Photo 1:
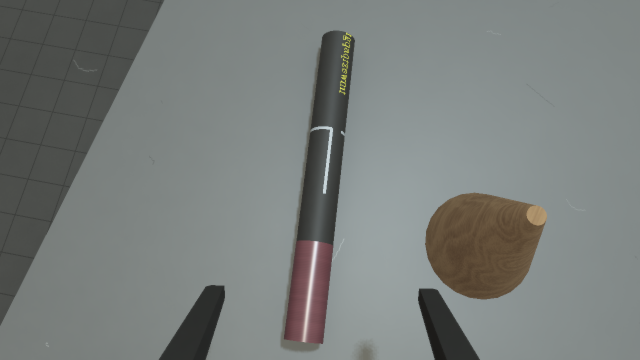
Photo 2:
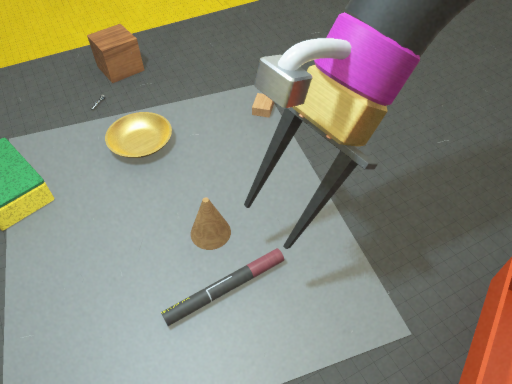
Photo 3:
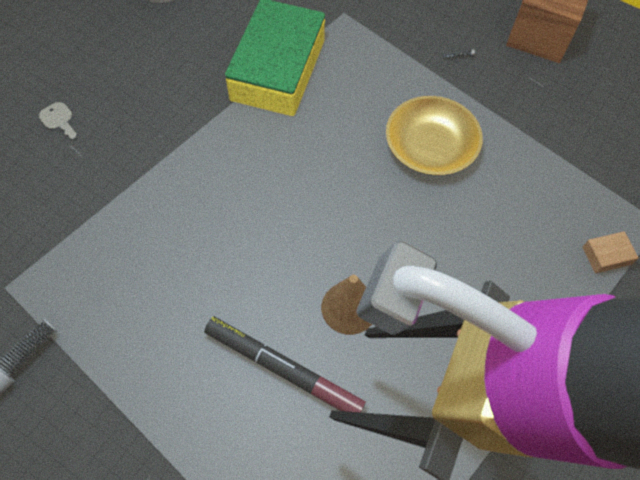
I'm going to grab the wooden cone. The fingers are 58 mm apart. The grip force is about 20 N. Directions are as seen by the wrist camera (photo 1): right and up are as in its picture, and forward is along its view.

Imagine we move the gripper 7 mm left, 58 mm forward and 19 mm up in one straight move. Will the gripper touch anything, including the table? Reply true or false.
false

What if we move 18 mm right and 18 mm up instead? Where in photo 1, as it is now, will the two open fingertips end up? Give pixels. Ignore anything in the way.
(286, 231) and (480, 234)
